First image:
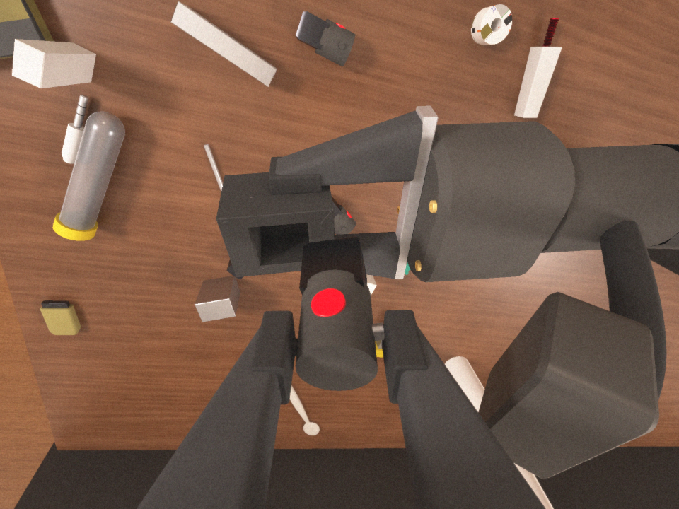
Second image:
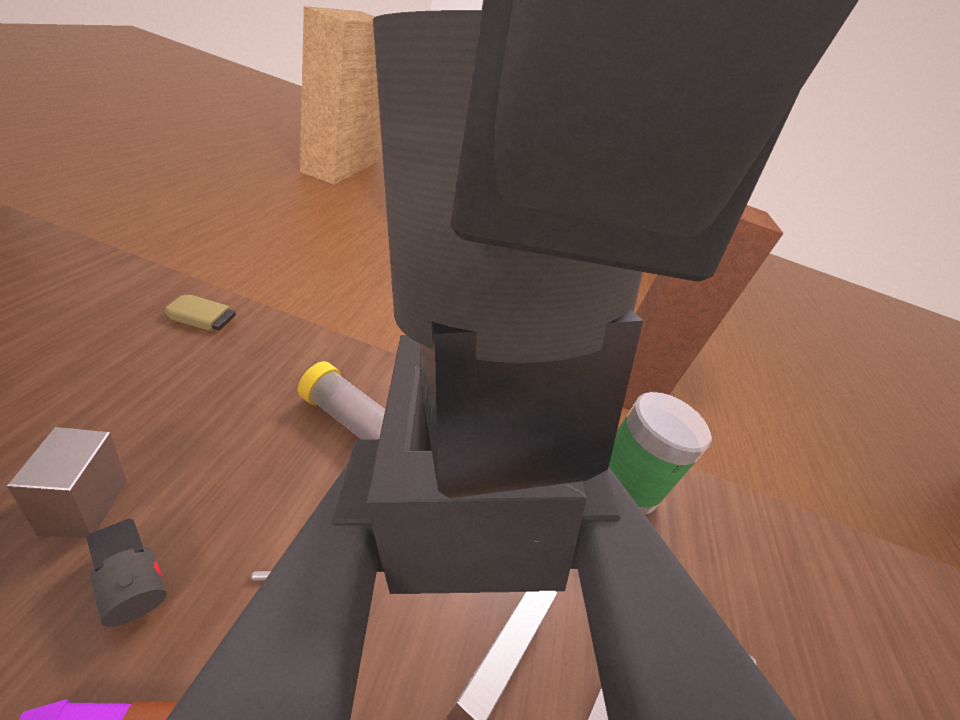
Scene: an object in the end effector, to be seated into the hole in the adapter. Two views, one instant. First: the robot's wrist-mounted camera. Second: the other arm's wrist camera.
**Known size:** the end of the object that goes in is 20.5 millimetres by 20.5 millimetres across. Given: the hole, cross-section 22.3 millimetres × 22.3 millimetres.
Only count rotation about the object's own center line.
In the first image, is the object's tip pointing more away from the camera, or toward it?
Away
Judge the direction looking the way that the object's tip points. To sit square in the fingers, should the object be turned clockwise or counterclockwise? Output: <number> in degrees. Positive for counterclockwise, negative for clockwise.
-10
